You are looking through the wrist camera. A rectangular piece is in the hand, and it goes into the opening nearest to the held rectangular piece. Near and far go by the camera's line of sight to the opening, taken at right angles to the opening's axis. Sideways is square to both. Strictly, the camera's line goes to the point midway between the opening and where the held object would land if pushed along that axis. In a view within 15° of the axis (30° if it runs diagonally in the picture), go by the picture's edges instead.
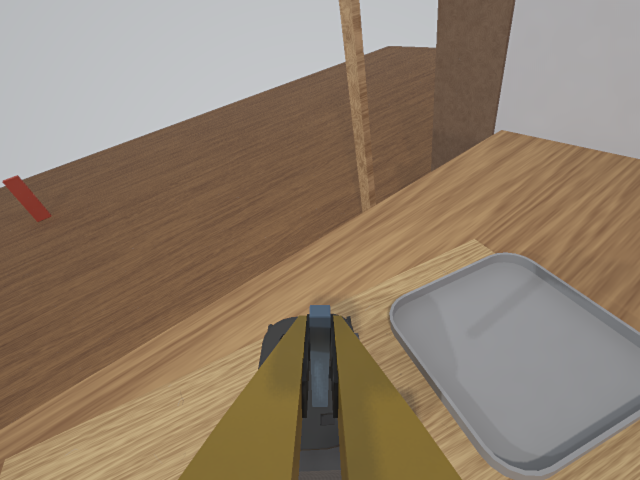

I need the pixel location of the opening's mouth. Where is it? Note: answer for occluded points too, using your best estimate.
(327, 418)
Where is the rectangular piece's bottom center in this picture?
(319, 401)
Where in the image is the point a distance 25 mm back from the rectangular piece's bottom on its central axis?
(319, 376)
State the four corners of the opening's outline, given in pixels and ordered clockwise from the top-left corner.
(320, 413), (334, 412), (334, 424), (320, 425)
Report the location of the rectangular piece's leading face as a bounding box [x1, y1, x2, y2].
[312, 395, 327, 407]
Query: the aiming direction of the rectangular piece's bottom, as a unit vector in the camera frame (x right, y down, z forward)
[0.00, 0.78, 0.63]
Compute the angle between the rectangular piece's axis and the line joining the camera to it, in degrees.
25
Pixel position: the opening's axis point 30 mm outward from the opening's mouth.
(318, 394)
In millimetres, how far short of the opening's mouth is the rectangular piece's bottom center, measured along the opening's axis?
25.9 mm
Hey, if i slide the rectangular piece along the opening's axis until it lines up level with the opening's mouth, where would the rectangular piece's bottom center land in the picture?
(327, 422)
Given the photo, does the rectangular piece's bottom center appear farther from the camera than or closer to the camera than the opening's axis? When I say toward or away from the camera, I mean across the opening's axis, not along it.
Closer
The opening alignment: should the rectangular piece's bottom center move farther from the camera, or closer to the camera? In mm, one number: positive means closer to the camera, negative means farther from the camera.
-1.9
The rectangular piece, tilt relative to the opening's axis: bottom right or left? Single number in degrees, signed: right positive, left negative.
-9
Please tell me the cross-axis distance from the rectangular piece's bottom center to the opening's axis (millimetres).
2.0
